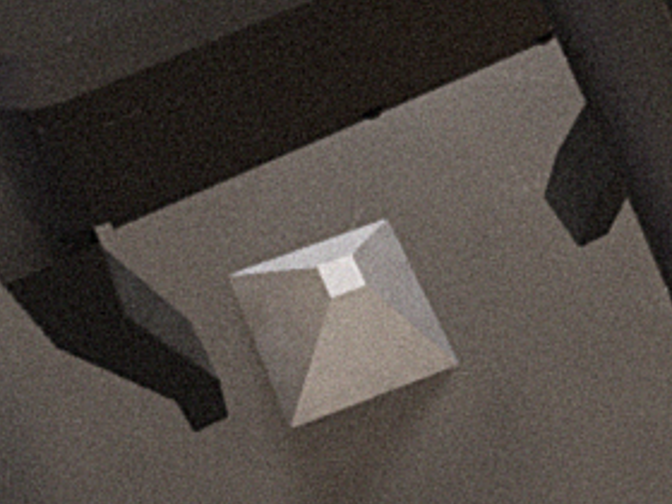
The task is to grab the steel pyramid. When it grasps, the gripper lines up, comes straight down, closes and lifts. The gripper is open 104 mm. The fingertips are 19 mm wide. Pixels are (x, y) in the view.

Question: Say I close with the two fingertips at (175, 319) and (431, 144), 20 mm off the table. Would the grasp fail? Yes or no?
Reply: Yes
